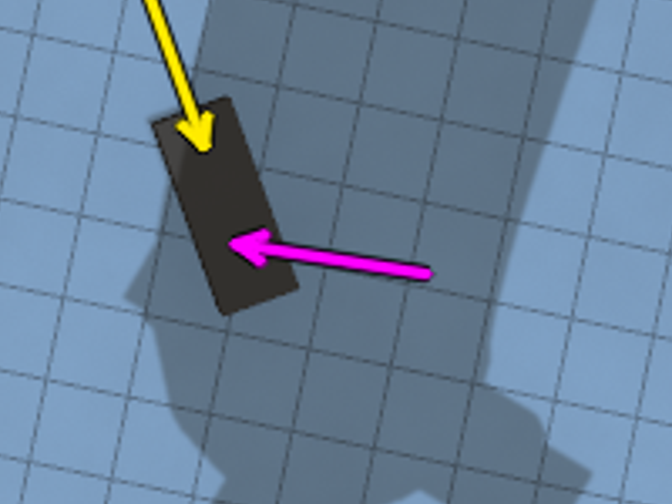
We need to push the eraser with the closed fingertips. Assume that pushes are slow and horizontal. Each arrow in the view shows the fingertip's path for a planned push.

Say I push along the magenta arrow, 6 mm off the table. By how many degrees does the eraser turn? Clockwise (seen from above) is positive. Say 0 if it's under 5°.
31

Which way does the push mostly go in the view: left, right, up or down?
left
